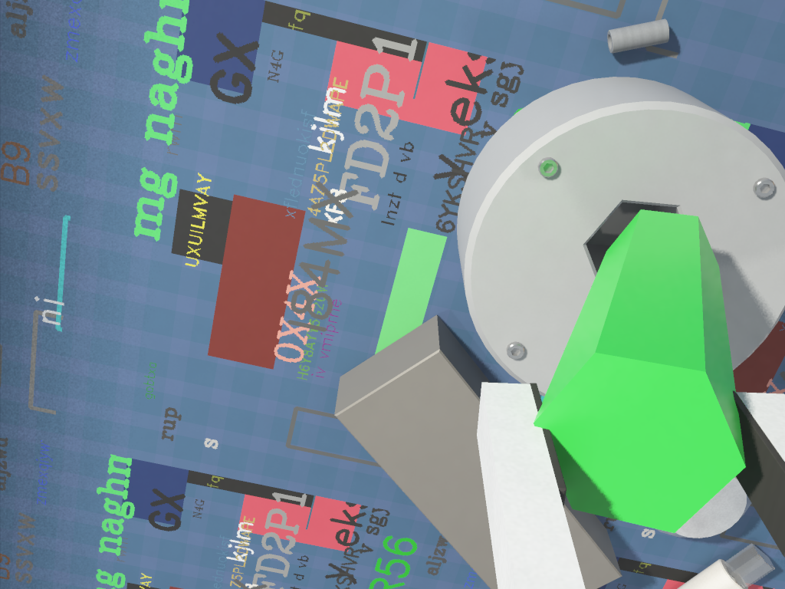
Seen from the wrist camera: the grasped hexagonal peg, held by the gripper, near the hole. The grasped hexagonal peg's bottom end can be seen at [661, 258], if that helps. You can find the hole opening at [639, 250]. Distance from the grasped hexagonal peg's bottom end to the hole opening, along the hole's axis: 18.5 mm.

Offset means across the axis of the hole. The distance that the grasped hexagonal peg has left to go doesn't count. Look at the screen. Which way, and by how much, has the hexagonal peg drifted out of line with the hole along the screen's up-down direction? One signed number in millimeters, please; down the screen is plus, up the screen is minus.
-4.8 mm

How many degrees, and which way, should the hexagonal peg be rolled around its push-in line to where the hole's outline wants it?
3.2° clockwise.

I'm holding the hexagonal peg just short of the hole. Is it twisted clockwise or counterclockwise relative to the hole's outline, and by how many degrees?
Counterclockwise, 3.2 degrees.

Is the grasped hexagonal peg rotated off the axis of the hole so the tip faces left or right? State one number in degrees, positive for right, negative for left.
18.8

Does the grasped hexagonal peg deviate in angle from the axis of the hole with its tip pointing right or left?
Right

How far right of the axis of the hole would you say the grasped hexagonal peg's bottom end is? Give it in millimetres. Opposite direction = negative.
0.5

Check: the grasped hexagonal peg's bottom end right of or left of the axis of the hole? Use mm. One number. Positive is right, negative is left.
0.5

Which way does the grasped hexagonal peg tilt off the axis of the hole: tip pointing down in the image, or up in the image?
Down

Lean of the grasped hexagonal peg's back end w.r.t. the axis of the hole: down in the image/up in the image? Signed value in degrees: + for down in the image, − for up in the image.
-7.5

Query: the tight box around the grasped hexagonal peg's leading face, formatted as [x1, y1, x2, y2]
[609, 210, 716, 306]

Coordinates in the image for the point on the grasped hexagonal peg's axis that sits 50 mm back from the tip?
[654, 310]

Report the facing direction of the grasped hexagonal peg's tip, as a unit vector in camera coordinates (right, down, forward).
[0.34, -0.27, 0.90]

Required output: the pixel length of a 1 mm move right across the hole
3.3

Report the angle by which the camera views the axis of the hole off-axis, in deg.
26.7 deg

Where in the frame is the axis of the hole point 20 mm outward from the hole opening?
[658, 276]

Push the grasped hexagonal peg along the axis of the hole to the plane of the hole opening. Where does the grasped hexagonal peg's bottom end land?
[643, 235]

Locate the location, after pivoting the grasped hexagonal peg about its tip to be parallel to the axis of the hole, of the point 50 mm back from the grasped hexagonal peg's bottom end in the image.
[727, 343]
